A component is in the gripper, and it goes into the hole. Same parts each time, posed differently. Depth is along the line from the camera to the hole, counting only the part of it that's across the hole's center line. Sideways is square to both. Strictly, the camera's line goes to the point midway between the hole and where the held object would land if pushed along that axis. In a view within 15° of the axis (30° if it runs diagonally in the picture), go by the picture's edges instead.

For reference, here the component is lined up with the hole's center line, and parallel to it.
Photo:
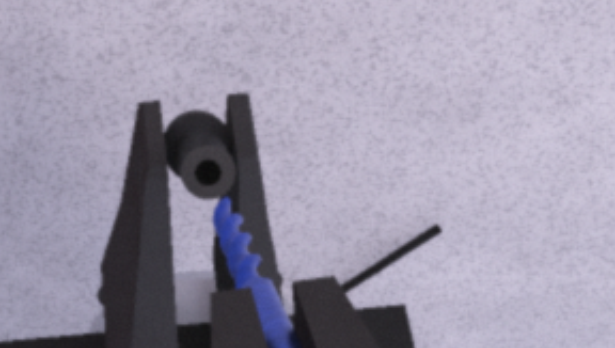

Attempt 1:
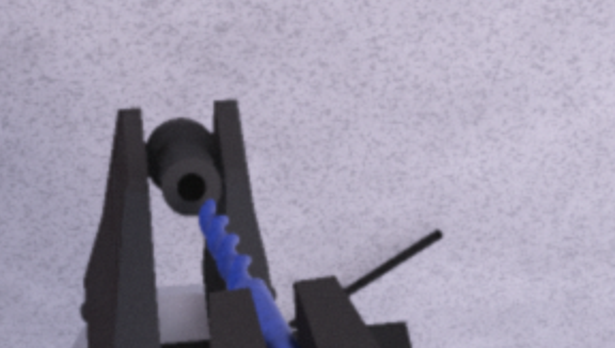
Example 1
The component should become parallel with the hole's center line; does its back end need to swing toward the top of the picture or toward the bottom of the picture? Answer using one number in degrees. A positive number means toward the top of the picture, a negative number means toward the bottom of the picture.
0
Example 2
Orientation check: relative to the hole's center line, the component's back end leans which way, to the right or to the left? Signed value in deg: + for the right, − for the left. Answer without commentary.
2
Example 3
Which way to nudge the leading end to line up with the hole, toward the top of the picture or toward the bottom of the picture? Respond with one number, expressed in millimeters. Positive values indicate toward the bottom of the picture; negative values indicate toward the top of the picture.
-1.3
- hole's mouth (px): (191, 187)
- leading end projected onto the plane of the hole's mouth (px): (203, 197)
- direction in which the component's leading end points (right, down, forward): [-0.05, -0.08, 1.00]

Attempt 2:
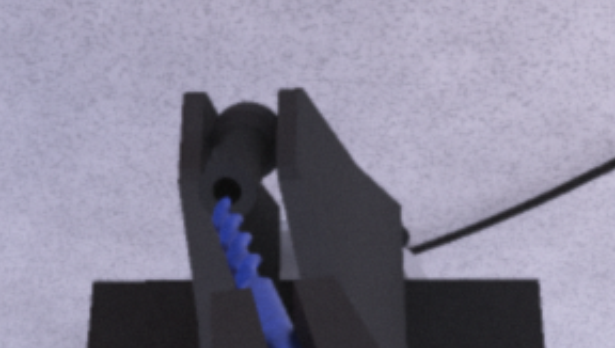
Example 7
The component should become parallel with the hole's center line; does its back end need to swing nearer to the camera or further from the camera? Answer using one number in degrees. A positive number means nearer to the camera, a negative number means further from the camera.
-13
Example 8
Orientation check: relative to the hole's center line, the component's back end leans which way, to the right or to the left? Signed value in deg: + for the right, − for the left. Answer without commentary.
10
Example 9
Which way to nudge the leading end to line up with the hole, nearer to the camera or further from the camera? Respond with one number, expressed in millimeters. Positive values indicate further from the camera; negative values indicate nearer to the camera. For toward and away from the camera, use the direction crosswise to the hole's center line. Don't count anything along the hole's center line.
0.8
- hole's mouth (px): (226, 191)
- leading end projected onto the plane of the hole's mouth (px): (233, 187)
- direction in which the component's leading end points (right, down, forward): [-0.02, -0.08, 1.00]

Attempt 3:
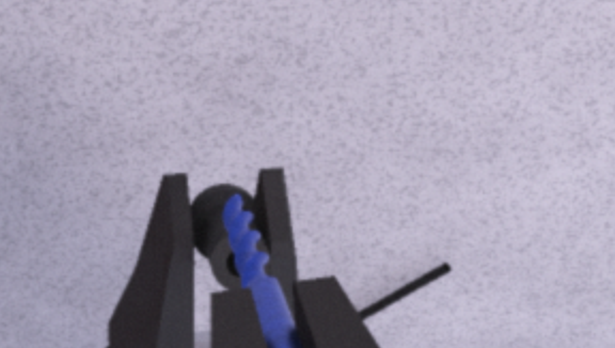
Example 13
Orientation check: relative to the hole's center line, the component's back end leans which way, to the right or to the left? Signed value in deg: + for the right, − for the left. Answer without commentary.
-1
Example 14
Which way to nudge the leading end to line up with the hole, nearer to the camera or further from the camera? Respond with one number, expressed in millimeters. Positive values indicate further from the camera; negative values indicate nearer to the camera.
8.3
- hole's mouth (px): (240, 262)
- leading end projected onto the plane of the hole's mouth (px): (229, 196)
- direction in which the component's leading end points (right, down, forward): [0.01, -0.09, 1.00]

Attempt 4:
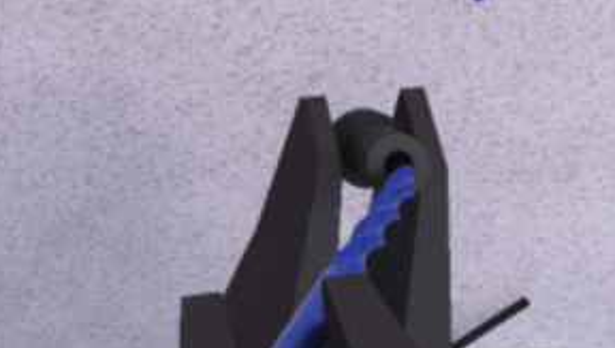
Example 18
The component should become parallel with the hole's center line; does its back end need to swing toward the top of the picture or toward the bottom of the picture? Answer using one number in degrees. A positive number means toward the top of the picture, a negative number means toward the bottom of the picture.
10
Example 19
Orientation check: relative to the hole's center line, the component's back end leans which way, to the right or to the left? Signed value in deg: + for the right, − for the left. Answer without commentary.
-22
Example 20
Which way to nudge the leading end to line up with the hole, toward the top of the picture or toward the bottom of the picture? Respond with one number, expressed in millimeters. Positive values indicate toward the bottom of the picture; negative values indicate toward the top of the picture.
-1.1
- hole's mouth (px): (398, 165)
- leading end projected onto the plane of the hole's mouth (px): (399, 174)
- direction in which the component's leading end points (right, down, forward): [0.37, -0.17, 0.91]

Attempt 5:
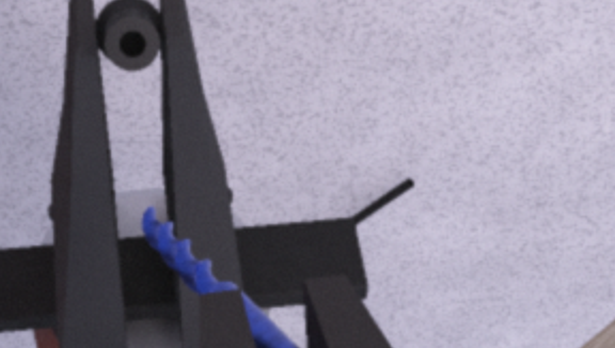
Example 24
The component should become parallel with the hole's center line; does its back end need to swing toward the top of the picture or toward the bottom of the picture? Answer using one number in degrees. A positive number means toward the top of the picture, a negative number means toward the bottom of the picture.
-1
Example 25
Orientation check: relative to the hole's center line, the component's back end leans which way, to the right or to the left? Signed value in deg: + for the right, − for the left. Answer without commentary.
10
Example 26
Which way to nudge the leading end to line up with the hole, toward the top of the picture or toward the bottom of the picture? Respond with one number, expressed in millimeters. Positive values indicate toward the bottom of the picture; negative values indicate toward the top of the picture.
-18.4
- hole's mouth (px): (132, 44)
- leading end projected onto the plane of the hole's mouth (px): (142, 176)
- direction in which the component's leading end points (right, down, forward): [-0.19, -0.06, 0.98]

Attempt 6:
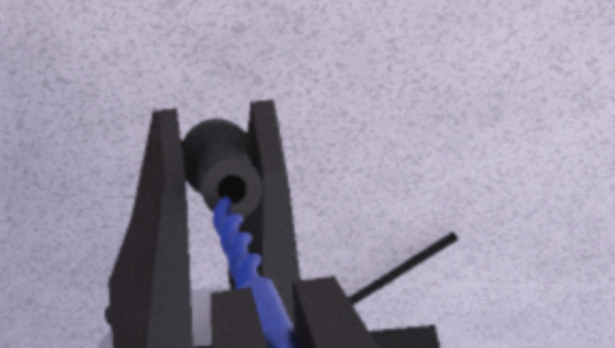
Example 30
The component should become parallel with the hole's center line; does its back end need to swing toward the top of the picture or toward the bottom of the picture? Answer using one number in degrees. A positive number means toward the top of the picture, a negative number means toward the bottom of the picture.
0
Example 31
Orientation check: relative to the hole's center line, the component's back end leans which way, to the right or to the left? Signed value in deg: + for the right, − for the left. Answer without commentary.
0
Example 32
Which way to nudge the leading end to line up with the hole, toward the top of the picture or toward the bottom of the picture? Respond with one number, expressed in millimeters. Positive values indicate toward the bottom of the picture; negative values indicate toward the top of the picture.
-1.5
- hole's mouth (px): (232, 189)
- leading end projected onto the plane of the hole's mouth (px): (219, 201)
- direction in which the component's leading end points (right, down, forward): [-0.02, -0.08, 1.00]

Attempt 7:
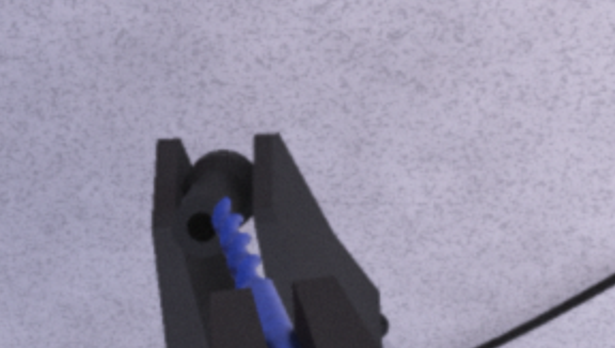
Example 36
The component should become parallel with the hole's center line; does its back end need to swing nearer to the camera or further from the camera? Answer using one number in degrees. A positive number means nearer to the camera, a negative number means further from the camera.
-6
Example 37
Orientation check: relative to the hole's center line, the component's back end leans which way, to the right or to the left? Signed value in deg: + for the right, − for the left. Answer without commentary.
11
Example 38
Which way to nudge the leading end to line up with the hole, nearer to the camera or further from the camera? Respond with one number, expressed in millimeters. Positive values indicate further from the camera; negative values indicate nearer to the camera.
3.8
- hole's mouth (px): (201, 227)
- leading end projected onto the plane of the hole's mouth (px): (226, 206)
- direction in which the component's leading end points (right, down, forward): [-0.02, -0.08, 1.00]
